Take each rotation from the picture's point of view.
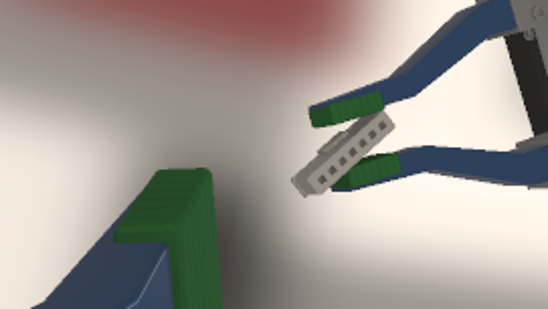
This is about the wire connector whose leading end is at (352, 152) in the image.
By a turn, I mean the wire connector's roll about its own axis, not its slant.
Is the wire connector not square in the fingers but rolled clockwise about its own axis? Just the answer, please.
no
